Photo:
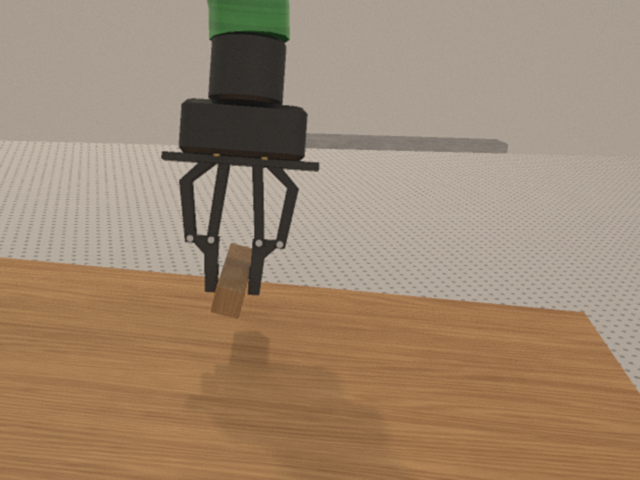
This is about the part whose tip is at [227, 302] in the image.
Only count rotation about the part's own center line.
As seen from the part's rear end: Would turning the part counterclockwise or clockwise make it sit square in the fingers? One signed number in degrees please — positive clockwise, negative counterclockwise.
11
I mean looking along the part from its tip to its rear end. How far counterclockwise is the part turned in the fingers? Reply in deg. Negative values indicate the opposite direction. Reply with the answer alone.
-11
